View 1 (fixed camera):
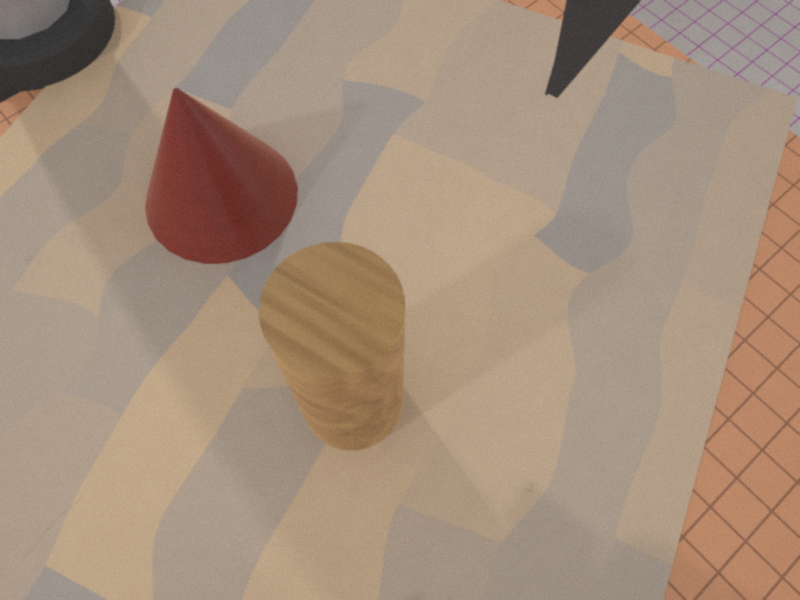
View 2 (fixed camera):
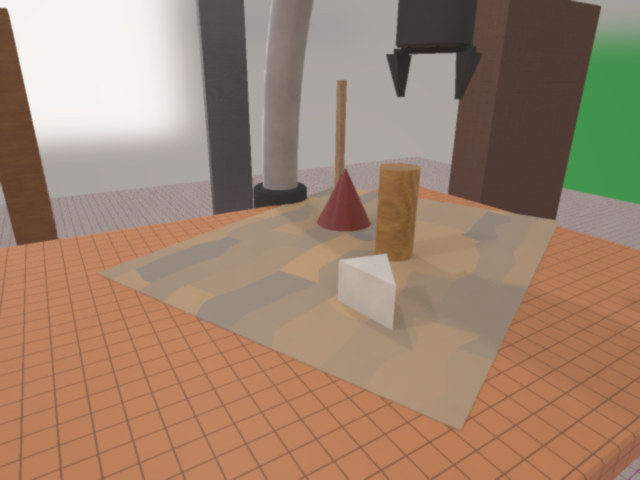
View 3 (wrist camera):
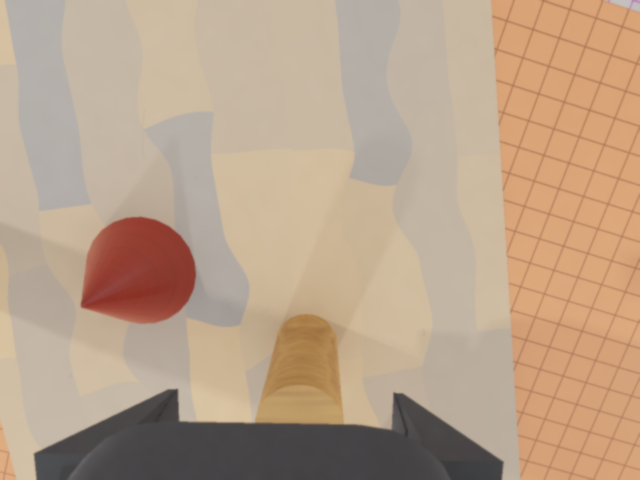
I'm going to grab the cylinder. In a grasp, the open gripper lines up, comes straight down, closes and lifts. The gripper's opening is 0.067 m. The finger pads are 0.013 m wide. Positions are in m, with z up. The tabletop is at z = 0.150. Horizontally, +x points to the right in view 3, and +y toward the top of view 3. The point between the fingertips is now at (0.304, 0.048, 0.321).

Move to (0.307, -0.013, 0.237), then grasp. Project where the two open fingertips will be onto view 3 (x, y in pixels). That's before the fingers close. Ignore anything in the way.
(242, 428) and (371, 431)

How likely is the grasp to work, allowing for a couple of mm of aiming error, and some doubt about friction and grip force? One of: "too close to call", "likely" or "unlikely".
likely

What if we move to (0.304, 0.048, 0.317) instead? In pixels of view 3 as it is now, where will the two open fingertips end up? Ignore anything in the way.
(182, 400) and (390, 403)

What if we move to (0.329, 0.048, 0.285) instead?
(271, 358) and (442, 361)

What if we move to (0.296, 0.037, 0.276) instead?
(195, 374) and (355, 376)

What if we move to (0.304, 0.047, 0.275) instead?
(213, 348) and (375, 351)

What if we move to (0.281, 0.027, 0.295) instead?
(144, 420) and (320, 423)

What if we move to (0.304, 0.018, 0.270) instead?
(219, 406) and (372, 409)

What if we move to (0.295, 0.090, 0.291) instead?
(174, 257) and (358, 260)

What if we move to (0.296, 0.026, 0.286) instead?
(191, 410) and (359, 413)
